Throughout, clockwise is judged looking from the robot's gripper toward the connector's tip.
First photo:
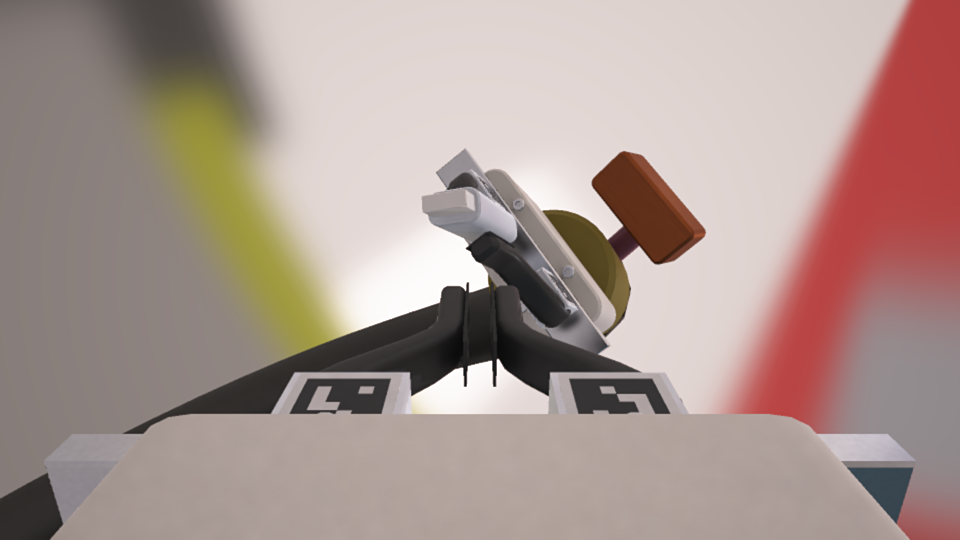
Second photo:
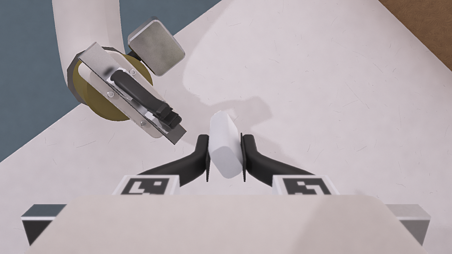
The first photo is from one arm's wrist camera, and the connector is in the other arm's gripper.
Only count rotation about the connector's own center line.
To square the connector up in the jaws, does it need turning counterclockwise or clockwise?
clockwise

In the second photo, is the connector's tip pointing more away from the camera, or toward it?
away

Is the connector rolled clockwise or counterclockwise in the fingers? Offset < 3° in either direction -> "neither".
counterclockwise
